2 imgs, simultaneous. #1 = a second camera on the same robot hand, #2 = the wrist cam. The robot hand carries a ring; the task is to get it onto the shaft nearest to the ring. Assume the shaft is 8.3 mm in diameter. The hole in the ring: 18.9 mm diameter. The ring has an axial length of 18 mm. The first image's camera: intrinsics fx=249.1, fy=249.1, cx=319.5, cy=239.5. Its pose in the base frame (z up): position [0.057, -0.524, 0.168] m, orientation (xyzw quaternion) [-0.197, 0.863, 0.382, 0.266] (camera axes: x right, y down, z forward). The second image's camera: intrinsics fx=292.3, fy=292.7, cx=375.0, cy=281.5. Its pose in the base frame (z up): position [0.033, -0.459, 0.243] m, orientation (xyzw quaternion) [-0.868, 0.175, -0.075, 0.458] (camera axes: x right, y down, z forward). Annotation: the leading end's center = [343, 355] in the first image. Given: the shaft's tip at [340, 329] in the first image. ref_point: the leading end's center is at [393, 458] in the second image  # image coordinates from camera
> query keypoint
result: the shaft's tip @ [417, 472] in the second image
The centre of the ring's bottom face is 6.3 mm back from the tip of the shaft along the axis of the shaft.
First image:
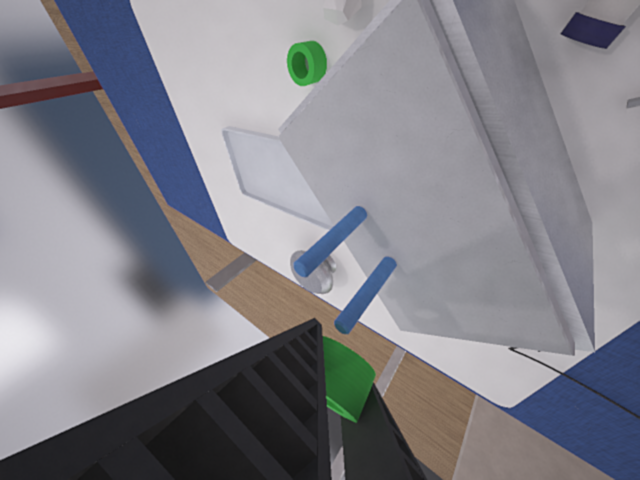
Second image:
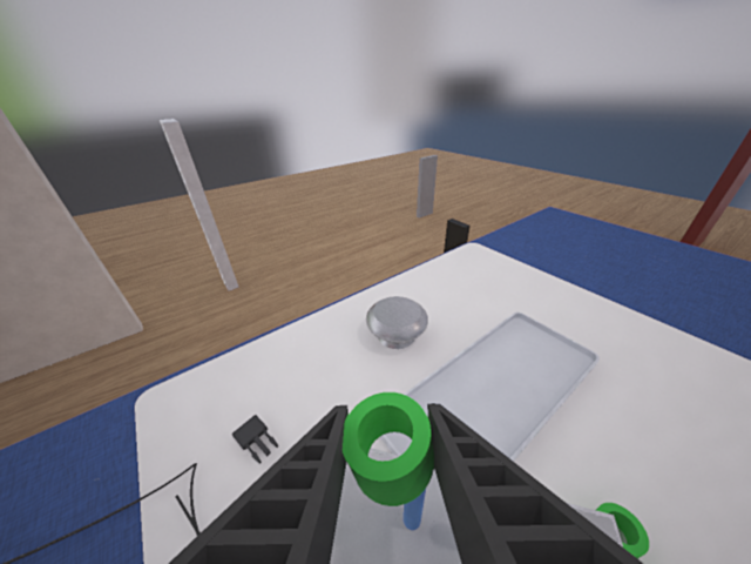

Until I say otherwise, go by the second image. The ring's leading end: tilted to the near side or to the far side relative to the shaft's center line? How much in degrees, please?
0°
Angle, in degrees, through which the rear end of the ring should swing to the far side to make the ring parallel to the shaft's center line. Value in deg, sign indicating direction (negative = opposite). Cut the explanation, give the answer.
0
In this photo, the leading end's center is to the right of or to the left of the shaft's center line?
Left
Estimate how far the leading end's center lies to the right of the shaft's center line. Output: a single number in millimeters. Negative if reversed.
-9
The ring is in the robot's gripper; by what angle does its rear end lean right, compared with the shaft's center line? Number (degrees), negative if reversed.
-9
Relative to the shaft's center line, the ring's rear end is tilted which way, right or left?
Left
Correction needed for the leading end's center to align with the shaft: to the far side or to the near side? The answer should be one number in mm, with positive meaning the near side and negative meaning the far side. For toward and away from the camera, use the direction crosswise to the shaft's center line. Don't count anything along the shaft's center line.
1
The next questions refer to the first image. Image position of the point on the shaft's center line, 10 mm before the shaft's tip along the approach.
[326, 347]
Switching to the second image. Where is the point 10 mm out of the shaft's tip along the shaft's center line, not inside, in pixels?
[418, 459]
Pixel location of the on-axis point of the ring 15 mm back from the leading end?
[386, 435]
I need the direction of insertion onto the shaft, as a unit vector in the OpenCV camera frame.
[0.03, 0.82, 0.57]
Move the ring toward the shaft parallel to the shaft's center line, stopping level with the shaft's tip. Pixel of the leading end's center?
[393, 465]
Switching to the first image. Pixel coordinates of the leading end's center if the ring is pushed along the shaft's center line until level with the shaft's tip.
[351, 344]
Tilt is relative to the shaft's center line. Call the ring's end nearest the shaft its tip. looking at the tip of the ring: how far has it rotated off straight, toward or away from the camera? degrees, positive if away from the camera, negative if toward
-5°
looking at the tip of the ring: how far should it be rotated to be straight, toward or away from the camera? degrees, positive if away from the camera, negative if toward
+5°
